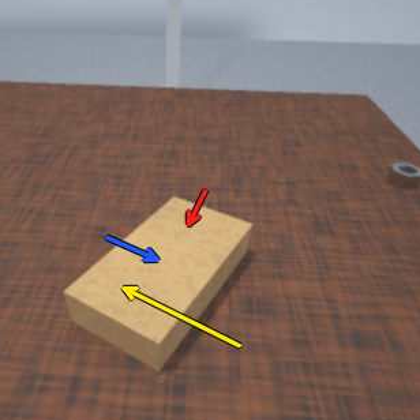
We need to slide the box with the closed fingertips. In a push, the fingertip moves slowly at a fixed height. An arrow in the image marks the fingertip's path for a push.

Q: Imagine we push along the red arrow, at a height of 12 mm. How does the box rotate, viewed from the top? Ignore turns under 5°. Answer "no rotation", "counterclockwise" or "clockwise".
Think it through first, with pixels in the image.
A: The push goes from [205, 190] to [188, 224].
In the image, it goes mostly down.
The center of mass is at [167, 269].
The push's line passes through the center of mass.
Pushing down, through the center of mass, slides it with almost no turn.
Answer: no rotation
